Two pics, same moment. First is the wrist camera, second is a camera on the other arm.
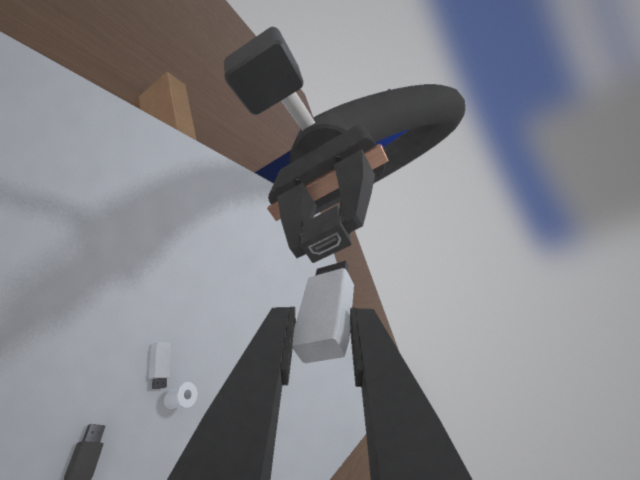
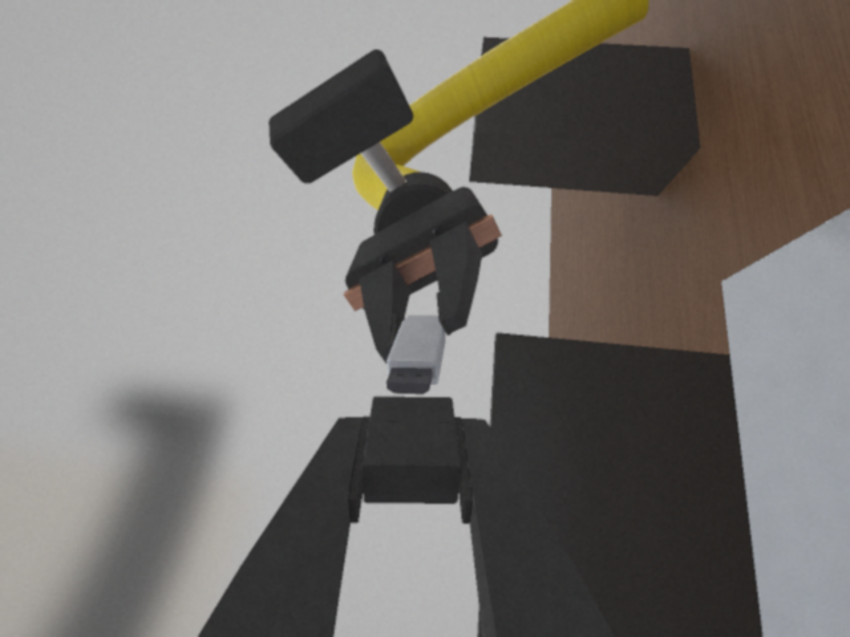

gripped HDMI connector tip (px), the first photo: (333, 268)
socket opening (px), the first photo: (325, 244)
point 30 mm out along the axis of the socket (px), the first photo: (325, 282)
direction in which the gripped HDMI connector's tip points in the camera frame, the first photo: [0.15, -0.54, 0.83]
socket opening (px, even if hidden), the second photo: (412, 414)
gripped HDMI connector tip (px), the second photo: (407, 389)
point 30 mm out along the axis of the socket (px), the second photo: (413, 356)
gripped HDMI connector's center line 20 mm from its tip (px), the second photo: (417, 355)
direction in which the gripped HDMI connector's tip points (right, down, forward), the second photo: [-0.14, 0.46, -0.88]
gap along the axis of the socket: 1.63 cm
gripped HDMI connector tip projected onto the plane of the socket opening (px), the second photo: (406, 424)
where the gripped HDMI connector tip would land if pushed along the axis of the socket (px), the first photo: (332, 249)

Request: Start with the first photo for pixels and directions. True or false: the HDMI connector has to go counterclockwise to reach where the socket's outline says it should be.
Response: True.

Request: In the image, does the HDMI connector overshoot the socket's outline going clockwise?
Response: Yes.

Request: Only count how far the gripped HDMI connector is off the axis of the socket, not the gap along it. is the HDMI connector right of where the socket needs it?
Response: yes

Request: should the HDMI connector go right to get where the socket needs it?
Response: no

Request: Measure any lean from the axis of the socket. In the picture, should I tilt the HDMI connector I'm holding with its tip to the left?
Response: Yes

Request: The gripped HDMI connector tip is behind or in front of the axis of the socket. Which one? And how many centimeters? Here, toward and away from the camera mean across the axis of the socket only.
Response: behind, 0.25 cm

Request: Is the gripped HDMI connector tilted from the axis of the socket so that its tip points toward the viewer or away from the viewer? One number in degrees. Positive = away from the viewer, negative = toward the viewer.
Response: -4

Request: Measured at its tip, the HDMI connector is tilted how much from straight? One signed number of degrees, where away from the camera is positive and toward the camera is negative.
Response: -4°
